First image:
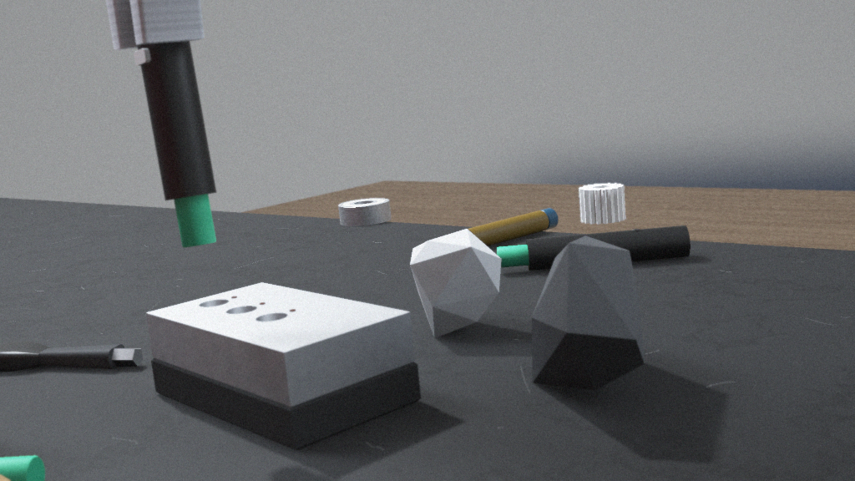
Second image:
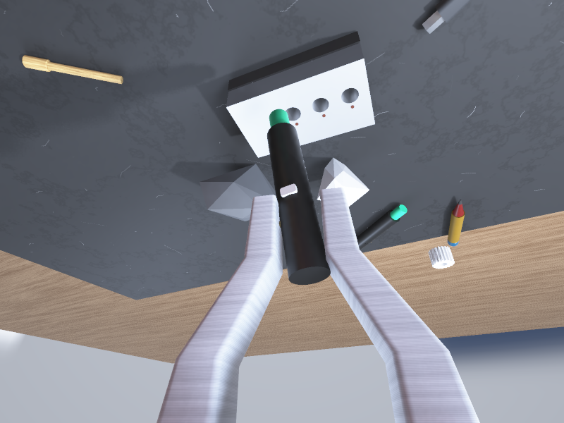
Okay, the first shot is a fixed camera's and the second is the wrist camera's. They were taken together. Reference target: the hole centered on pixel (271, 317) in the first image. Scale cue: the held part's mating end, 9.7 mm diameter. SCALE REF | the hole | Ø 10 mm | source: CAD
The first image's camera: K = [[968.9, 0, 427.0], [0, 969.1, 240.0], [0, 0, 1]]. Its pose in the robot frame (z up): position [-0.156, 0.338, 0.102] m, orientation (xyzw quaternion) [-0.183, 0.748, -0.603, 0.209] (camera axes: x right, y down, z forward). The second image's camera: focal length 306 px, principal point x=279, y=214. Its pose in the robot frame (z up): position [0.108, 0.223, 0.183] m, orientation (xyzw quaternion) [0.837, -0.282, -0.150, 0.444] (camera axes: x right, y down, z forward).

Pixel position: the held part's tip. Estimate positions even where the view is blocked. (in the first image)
x=199, y=244
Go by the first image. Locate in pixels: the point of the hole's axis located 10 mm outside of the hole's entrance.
x=267, y=285
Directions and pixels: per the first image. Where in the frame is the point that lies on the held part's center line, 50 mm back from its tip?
x=168, y=70
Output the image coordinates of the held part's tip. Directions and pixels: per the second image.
x=278, y=116
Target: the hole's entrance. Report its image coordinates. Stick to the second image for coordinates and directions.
x=292, y=114
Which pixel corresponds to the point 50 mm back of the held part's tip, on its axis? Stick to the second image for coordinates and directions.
x=293, y=192
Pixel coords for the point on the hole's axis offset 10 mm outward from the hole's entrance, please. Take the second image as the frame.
x=293, y=125
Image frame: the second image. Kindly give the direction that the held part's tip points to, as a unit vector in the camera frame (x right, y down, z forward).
[-0.13, -0.81, 0.58]
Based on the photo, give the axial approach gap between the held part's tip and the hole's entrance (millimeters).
27.0 mm
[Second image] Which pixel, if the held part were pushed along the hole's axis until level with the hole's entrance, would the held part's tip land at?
x=278, y=85
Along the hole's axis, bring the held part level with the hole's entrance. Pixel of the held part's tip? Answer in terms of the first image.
x=212, y=335
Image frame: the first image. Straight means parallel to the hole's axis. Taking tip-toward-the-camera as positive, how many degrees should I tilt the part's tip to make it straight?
-7 degrees
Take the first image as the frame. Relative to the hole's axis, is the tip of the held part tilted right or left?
right
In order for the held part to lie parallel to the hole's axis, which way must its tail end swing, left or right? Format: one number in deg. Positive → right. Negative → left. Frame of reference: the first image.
+2
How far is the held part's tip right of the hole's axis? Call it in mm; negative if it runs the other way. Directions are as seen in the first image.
-18.0
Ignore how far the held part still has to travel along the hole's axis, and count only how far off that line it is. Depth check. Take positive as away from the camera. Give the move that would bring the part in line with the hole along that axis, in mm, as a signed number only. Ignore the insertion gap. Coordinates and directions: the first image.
+11.2
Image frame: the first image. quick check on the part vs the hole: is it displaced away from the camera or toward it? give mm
toward the camera, 11.2 mm
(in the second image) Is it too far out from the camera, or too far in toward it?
Too far in toward the camera, 19.7 mm.
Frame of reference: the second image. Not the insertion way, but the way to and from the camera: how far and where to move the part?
19.7 mm farther from the camera
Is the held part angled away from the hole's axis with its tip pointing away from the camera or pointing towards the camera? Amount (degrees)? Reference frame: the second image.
away, 1°
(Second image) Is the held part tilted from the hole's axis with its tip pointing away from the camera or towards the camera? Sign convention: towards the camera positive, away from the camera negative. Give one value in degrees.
-1
